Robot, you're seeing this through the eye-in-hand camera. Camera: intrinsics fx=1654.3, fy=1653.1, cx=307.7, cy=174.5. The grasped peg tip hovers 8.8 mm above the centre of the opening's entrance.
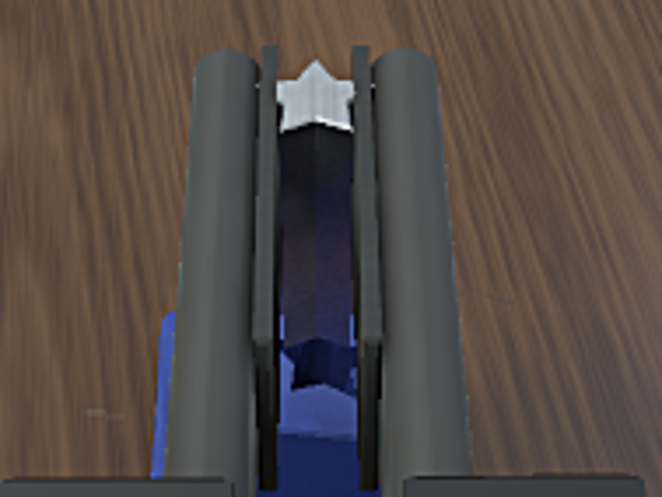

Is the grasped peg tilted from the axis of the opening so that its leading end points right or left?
right

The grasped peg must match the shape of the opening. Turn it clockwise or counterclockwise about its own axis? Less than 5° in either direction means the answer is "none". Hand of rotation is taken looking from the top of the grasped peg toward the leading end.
none

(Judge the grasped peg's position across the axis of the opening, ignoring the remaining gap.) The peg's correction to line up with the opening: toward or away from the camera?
Away
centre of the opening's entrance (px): (322, 359)
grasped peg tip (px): (317, 315)
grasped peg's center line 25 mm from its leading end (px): (315, 129)
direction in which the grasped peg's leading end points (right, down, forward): [0.01, 0.73, 0.69]
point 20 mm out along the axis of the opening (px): (363, 227)
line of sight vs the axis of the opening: 41.4°
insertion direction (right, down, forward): [-0.19, 0.71, 0.68]
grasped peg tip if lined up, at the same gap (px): (339, 304)
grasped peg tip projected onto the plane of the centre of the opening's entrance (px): (300, 371)
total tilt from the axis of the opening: 11.6°
